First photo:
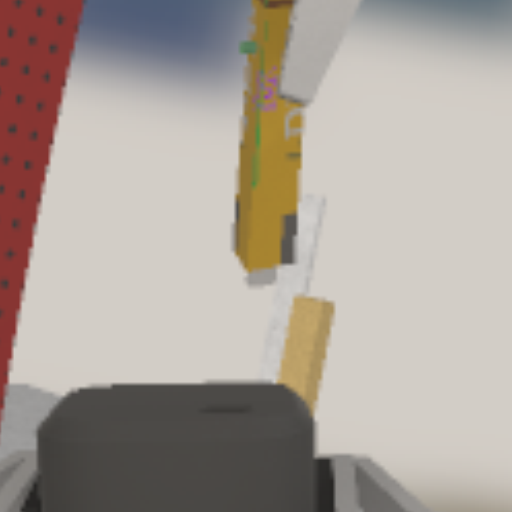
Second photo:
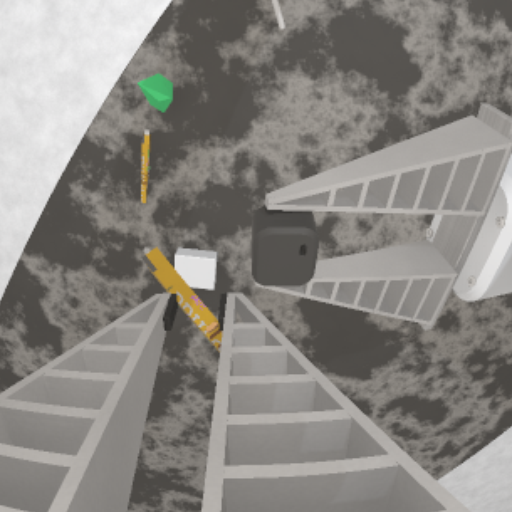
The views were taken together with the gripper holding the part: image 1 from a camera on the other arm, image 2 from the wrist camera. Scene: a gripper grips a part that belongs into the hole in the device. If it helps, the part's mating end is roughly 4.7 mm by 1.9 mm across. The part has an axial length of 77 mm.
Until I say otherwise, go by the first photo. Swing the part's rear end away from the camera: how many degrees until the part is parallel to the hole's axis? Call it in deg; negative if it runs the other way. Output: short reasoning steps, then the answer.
If it were straight, the part would be seen about 86° from end-on
It's seen about 52° from end-on
Its rear end leans 86 - 52 = 34° towards the camera, so its tip points away from the camera
Answer: 34

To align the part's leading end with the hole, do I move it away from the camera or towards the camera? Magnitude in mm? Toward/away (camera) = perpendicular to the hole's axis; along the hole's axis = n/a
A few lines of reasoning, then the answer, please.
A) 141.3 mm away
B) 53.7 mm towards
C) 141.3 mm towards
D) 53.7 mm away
The first photo: tip at [261, 282], hole at [226, 409]
The second photo: tip at [147, 252], hole at [303, 250]
Let g be the gap along the axis, d the offset away from the first photo's camera, and s the offset to the right in the first photo
s ≈ 4.6 mm
In the first photo it looks 18.9 mm out along the axis: 0.98 g + 0.19 d = 18.9
In the second photo it looks -50.9 mm across the axis (right is positive): -0.97 d + 0.25 s = -50.9
Solving: g = 8.9 mm, d = 53.7 mm
Answer: B

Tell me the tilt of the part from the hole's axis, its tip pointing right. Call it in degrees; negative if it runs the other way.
-3

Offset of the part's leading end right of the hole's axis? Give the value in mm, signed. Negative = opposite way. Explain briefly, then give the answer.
Tip at [261, 282], hole at [226, 409]
Gap along the axis ≈ 8.6 mm
Pushed straight in, it lands at [262, 339]
Its miss has a component of 36.6 px right
Scale that way ≈ 7.98 px/mm
Offset = 36.6 / 7.98 = 4.6 mm
Answer: 4.6
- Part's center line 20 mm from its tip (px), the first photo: [269, 169]
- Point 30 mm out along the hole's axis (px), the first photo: [219, 107]
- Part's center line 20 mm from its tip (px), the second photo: [174, 284]
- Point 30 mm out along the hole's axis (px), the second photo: [314, 312]
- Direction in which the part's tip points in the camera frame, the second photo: [-0.58, -0.43, 0.70]
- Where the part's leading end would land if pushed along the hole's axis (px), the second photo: [151, 236]

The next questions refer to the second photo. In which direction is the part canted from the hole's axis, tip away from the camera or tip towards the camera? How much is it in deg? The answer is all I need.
5° away

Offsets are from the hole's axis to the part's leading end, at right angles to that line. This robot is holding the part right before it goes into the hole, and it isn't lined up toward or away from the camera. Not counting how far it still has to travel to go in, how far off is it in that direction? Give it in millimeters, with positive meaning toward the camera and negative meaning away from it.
+3.6 mm
